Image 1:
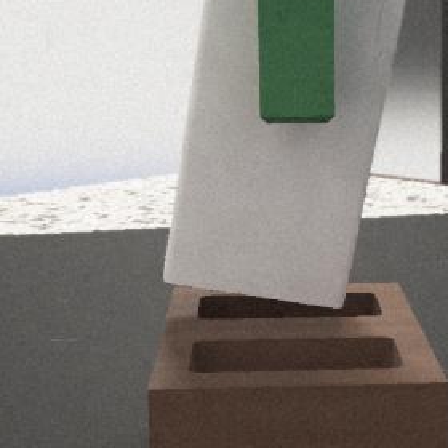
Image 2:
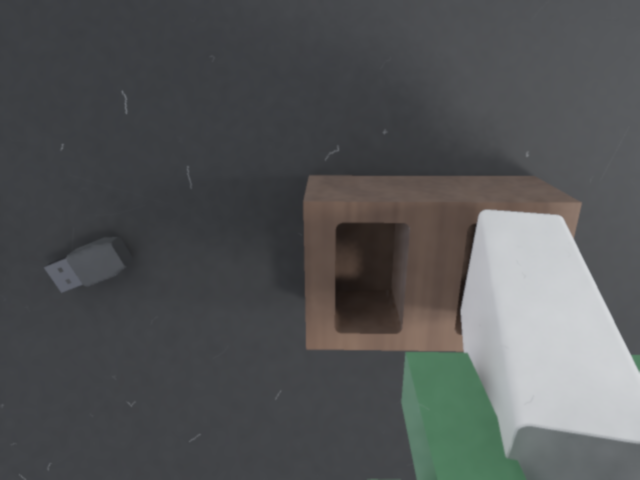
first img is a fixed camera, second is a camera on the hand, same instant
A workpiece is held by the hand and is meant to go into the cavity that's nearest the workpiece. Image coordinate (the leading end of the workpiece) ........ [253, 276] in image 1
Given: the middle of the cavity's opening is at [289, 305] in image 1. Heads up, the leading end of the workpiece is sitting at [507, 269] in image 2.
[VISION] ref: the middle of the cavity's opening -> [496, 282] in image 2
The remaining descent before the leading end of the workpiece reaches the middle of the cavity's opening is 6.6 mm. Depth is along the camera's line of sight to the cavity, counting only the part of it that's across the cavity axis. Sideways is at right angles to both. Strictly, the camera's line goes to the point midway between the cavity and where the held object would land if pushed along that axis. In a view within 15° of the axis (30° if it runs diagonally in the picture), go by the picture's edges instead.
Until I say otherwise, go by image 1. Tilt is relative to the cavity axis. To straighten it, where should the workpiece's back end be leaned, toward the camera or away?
It should be leaned away from the camera.
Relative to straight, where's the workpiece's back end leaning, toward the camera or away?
It's leaning toward the camera.
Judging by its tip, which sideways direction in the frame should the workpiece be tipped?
Right
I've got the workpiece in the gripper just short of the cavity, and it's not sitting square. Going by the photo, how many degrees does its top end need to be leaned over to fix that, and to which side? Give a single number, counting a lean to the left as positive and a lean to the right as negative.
10°
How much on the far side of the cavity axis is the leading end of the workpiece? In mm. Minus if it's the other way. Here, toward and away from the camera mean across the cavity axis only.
0
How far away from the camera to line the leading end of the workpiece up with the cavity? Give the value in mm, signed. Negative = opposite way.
0
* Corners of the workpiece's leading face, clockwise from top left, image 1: [169, 244], [338, 270], [343, 310], [161, 283]
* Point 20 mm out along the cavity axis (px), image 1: [287, 214]
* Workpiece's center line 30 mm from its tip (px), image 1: [276, 145]
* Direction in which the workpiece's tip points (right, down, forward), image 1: [-0.18, 0.91, 0.37]
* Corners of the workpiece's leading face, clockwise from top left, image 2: [480, 209], [565, 215], [531, 323], [460, 314]
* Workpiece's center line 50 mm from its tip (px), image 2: [541, 415]
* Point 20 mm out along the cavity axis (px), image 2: [521, 316]
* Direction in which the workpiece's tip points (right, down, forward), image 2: [0.22, -0.52, 0.82]
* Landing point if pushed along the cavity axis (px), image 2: [499, 260]
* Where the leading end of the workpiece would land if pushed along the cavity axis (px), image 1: [254, 306]
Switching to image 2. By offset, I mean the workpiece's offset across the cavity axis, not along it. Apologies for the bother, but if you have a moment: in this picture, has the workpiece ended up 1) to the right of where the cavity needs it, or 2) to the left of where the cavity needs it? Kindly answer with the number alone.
1
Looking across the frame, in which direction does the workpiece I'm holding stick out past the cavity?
To the right.
